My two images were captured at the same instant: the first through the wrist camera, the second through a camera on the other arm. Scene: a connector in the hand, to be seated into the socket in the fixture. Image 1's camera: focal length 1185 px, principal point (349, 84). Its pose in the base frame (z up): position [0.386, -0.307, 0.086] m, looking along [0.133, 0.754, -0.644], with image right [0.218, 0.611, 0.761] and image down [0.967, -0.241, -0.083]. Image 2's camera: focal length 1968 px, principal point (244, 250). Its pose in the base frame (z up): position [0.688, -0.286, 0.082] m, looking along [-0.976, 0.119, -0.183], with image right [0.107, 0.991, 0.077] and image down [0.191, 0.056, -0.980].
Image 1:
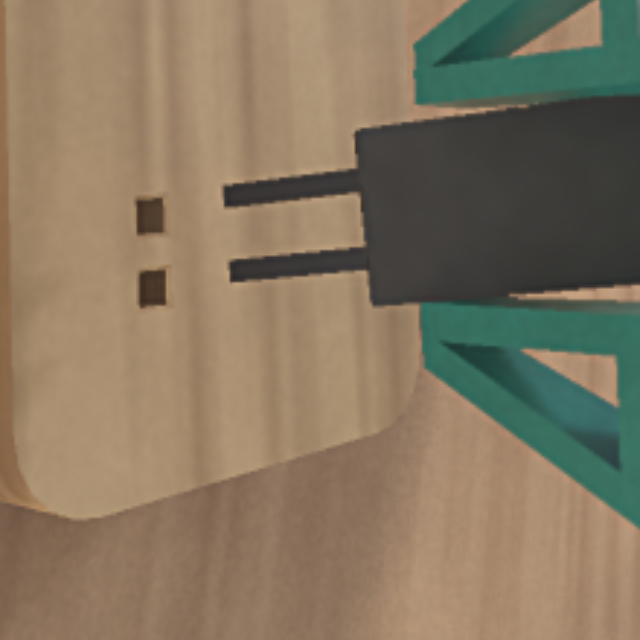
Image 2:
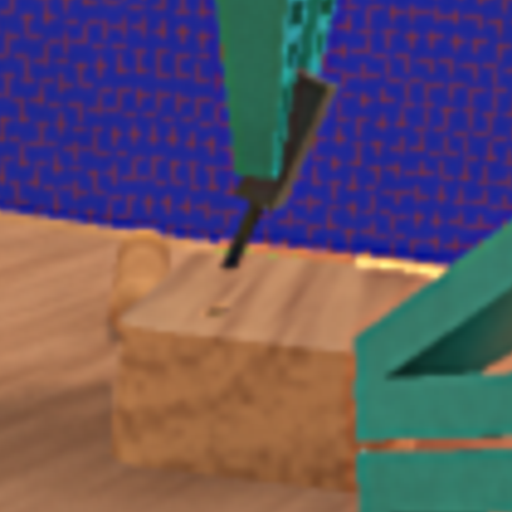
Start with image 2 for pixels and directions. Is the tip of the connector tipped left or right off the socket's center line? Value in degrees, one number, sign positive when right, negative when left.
-20

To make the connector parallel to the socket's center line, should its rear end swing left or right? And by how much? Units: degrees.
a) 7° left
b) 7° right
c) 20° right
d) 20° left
d

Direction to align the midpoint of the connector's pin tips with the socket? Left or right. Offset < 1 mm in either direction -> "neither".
Left

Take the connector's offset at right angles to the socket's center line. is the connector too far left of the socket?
no

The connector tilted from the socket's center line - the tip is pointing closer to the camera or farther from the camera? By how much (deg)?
Closer, 1°

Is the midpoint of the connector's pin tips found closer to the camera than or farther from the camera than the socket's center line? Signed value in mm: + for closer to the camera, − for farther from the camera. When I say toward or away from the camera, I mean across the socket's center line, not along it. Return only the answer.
-1.0

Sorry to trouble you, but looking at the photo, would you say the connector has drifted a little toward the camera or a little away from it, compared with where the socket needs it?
away
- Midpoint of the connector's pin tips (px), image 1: (231, 233)
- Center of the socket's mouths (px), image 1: (154, 252)
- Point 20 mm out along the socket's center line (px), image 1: (371, 255)
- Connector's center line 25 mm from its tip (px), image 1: (596, 193)
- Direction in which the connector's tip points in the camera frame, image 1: [-0.93, 0.14, 0.35]
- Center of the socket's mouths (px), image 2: (215, 310)
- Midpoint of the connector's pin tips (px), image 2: (229, 266)
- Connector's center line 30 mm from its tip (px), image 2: (313, 81)
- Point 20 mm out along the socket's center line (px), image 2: (225, 176)
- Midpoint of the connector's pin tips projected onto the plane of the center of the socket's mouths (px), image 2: (225, 309)
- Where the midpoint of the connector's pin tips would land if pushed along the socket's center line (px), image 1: (168, 233)

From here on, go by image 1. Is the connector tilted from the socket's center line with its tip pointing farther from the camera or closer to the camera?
Closer
